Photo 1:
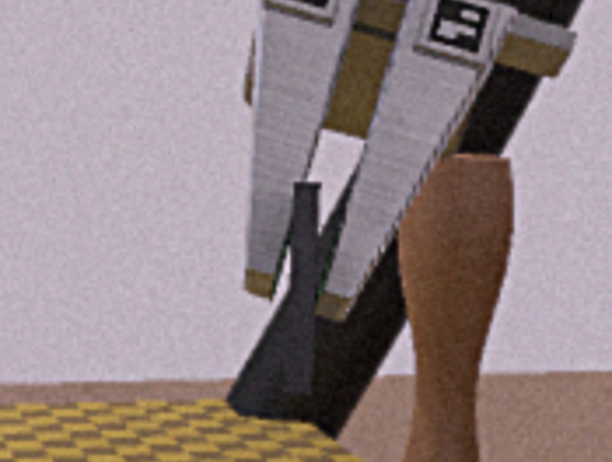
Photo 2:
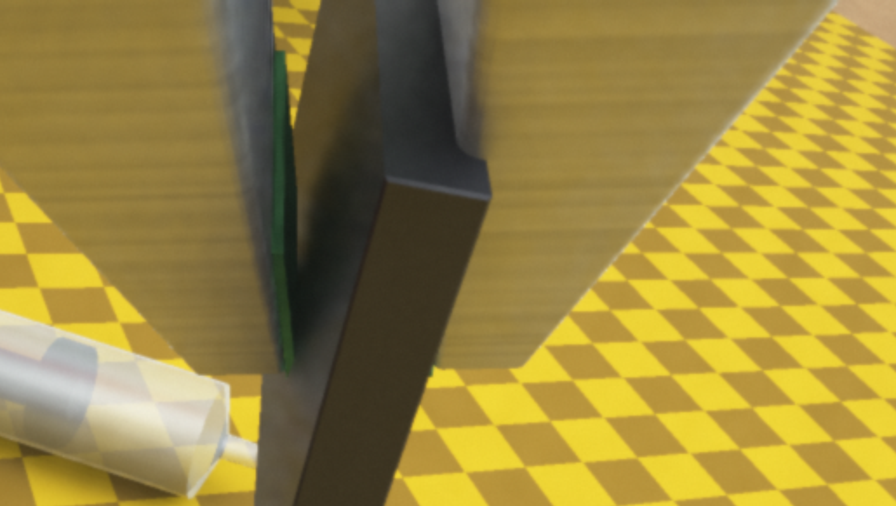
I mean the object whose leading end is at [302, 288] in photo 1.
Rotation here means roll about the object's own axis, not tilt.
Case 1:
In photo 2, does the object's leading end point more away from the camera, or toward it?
Away
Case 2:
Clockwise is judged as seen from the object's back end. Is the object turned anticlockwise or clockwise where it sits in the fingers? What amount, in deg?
Clockwise, 14.0°
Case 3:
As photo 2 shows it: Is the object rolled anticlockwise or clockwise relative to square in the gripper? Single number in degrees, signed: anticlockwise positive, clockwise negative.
-14.0
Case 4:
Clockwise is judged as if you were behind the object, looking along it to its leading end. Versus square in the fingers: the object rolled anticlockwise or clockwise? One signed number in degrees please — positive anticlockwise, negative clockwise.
-14.0
